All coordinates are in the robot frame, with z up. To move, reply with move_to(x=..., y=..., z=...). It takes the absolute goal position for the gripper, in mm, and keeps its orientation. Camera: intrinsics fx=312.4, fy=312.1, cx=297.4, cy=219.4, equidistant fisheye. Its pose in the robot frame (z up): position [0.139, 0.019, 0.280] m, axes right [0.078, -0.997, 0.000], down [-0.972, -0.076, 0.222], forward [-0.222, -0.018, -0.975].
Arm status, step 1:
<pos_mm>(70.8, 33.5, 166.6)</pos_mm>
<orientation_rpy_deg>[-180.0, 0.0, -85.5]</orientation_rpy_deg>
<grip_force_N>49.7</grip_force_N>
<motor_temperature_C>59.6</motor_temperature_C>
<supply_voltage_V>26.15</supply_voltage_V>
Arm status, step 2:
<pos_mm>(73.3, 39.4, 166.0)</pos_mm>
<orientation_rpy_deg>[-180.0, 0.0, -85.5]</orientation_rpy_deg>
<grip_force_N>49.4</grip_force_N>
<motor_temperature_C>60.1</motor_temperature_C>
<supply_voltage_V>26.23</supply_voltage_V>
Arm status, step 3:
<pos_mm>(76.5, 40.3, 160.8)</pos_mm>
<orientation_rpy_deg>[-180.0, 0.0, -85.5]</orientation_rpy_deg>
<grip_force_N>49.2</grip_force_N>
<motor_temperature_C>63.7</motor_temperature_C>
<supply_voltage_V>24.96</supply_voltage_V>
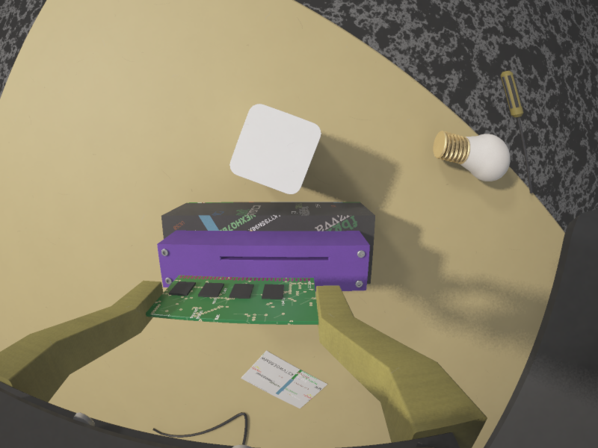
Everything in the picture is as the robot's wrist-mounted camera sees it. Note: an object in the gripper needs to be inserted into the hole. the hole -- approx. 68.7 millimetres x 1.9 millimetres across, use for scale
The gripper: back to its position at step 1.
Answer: move_to(x=70.8, y=33.5, z=166.6)
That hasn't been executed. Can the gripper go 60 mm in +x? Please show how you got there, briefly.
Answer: Now at (76.5, 40.3, 160.8)
Move by (60.0, 0.0, 0.0)
x: 76.5 + 60.0 = 136.5
y: 40.3 + 0.0 = 40.3
z: 160.8 + 0.0 = 160.8
Answer: move_to(x=136.5, y=40.3, z=160.8)
